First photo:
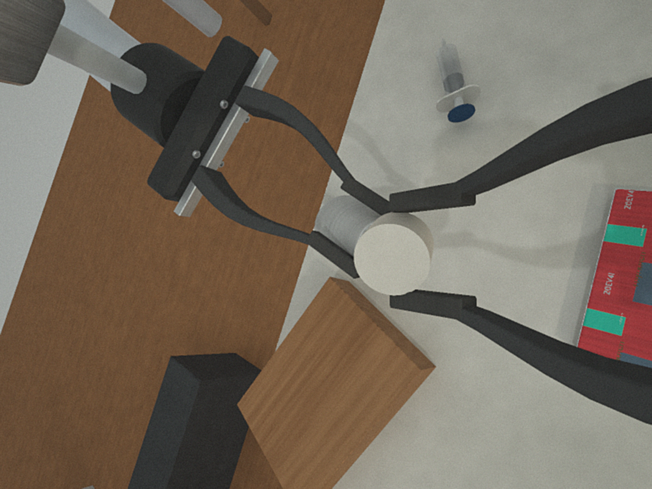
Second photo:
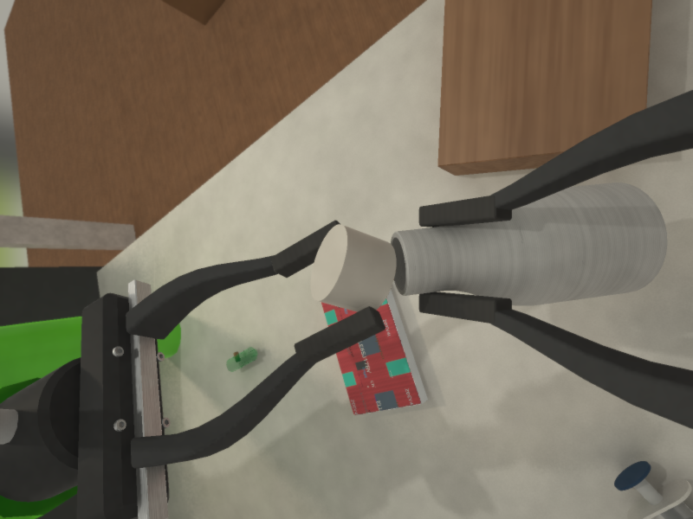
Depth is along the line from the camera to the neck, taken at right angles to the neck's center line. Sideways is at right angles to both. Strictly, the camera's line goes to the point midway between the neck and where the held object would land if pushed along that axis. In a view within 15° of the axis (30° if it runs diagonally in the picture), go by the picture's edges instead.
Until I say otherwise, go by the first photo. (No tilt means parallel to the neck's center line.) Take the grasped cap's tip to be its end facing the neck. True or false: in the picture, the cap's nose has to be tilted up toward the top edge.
False
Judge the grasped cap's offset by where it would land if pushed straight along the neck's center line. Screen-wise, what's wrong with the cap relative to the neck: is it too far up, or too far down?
It's too far up on the screen.
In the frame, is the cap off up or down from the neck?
up
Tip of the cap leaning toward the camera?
No
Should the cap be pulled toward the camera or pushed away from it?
pulled
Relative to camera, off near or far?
Far
